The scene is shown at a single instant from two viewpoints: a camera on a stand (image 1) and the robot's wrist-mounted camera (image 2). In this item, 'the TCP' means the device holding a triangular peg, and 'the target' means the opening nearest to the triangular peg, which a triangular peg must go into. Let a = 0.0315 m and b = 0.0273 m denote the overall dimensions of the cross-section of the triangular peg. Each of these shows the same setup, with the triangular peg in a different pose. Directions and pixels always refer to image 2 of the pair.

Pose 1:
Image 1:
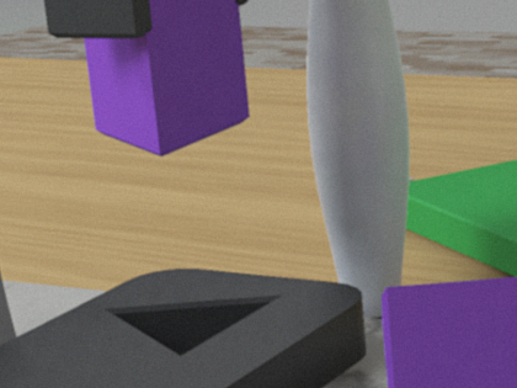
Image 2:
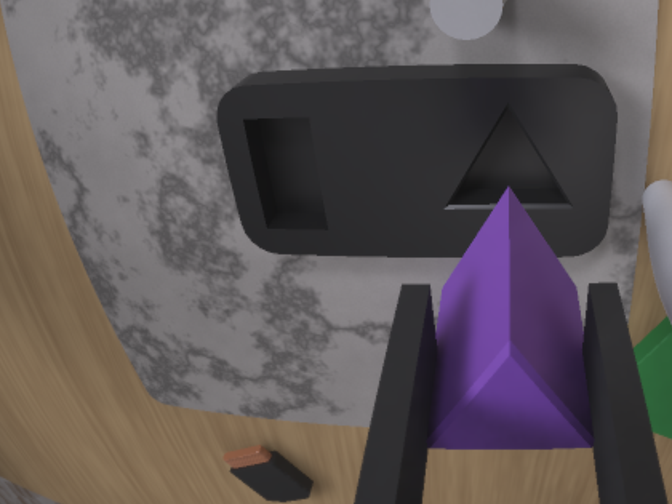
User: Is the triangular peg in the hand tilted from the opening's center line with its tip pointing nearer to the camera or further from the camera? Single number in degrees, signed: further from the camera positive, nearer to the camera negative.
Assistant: 0
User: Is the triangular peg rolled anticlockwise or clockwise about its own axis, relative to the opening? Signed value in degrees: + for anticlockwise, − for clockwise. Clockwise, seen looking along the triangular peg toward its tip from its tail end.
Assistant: 0
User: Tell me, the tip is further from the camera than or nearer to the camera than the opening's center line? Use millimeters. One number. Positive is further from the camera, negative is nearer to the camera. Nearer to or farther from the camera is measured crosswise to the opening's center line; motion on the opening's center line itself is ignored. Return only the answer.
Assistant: 0
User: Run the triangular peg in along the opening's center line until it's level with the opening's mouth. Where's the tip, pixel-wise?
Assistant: (508, 175)

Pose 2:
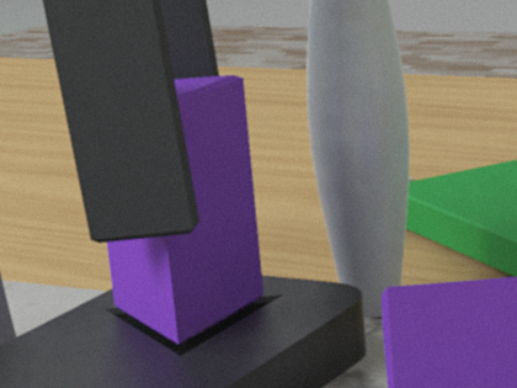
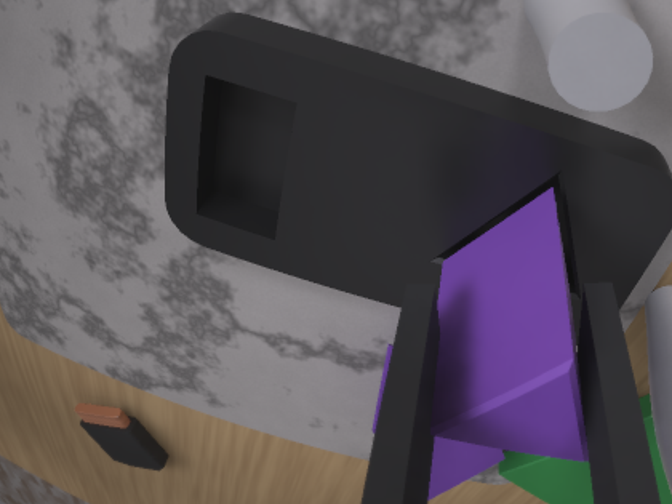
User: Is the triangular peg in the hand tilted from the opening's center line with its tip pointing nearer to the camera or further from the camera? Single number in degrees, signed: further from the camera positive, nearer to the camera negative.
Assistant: 0
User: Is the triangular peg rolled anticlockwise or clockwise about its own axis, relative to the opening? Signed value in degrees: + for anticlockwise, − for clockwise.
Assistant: 0
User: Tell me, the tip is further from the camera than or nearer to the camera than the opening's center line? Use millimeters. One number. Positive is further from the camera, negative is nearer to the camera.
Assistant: -1
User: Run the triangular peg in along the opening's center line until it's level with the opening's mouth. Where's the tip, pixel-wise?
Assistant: (521, 246)

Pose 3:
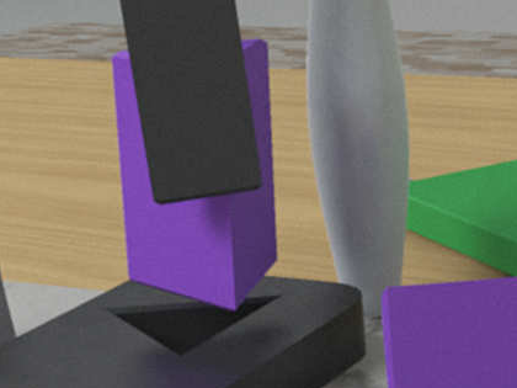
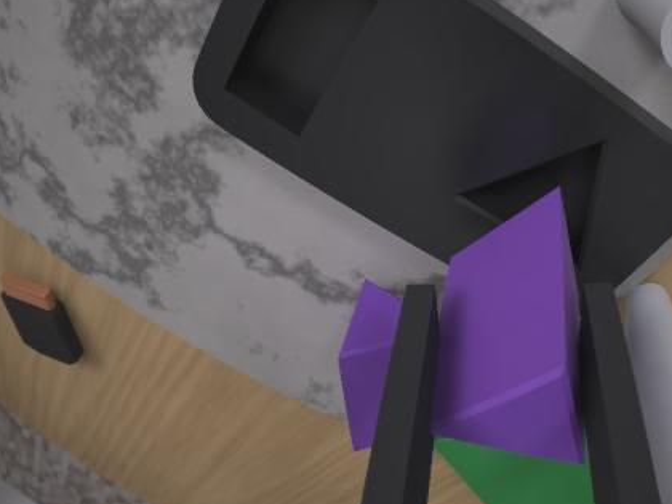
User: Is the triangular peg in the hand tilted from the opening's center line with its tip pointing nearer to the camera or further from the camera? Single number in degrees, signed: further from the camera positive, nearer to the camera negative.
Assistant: -3
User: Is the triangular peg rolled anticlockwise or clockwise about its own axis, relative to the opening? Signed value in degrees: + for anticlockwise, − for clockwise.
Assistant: 17
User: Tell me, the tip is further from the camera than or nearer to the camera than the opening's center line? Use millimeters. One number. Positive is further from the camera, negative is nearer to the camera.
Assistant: 6
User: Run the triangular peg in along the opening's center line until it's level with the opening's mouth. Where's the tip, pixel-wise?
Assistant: (529, 226)

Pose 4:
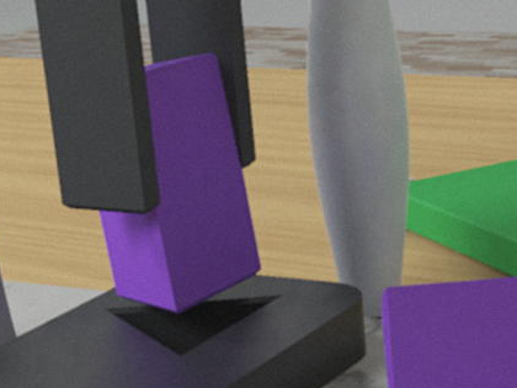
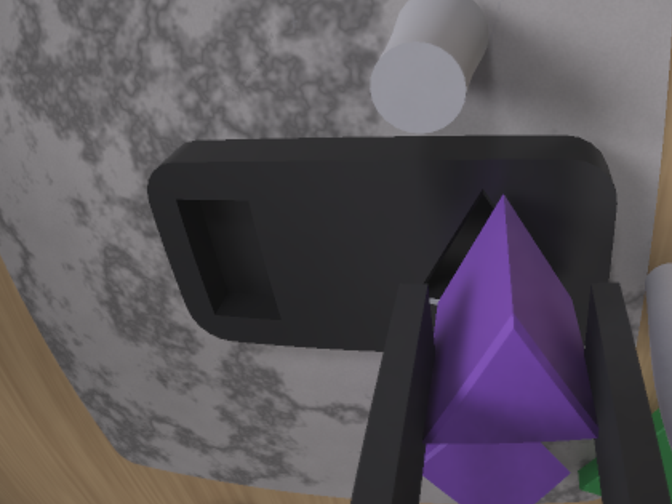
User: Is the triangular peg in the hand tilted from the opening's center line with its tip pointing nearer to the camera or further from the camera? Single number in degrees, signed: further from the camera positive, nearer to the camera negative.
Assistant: 8
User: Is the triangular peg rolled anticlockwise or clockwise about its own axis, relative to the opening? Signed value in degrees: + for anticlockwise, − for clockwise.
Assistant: 0
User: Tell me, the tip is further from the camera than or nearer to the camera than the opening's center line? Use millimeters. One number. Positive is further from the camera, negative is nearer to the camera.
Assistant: -4
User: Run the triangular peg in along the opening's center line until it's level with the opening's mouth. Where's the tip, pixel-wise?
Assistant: (504, 257)

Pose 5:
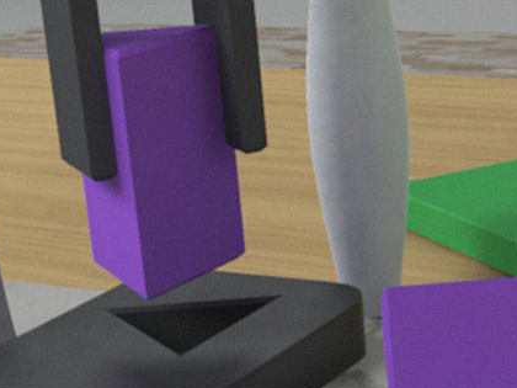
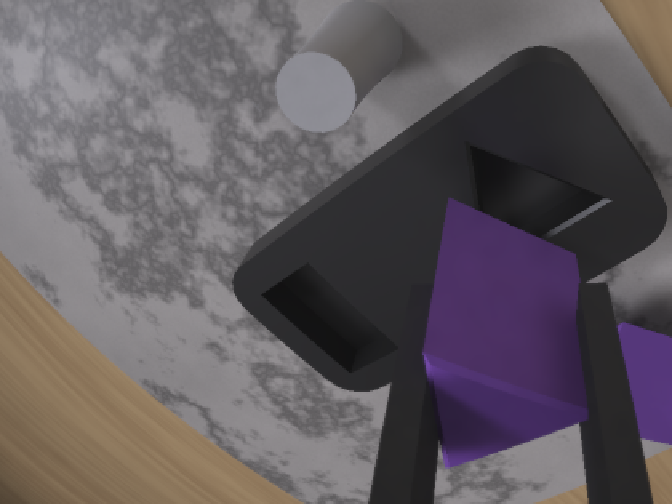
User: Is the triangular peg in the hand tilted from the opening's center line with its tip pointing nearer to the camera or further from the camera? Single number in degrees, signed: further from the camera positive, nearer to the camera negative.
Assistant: 0
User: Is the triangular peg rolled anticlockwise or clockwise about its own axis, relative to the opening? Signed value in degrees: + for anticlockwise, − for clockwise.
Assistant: -4
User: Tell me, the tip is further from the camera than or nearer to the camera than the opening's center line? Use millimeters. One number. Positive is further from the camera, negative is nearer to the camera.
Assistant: 5
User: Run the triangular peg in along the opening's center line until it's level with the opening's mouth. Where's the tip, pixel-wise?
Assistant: (495, 225)

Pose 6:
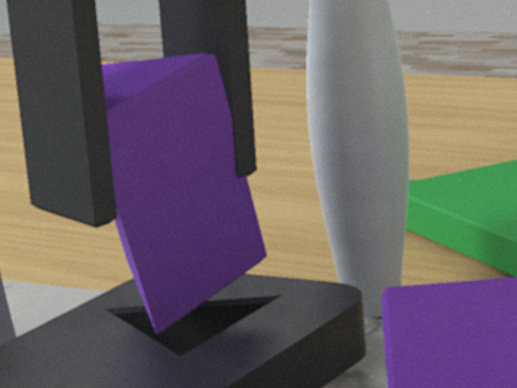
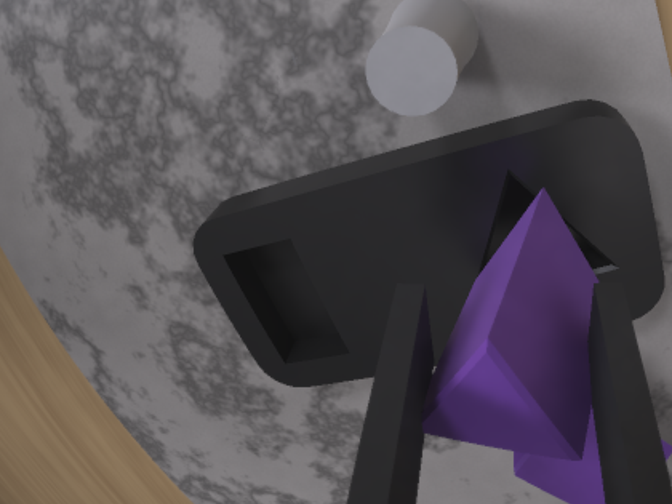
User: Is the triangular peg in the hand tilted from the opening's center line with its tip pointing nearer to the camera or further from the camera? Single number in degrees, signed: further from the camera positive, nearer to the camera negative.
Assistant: -2
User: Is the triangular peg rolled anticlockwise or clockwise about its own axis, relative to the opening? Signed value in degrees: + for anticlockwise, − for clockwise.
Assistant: -15
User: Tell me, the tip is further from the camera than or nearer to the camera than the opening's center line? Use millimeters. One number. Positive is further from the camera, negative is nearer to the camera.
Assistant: -2
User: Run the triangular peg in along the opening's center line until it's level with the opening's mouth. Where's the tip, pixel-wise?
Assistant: (540, 241)
